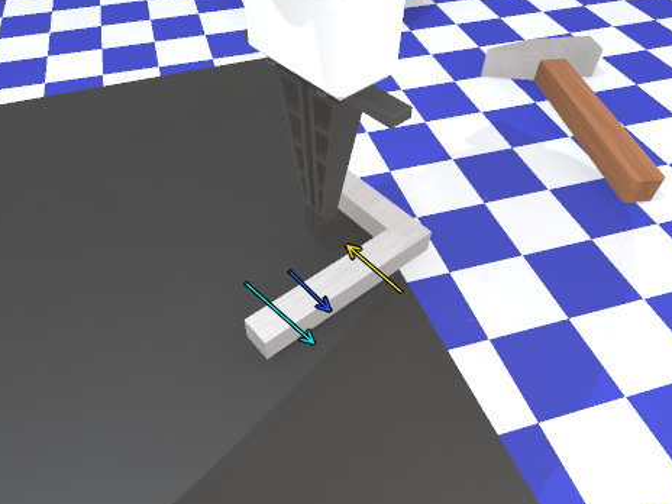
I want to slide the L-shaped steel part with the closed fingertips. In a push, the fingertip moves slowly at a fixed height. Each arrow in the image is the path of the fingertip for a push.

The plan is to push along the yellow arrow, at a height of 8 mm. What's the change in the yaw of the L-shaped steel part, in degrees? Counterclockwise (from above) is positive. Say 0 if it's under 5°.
0
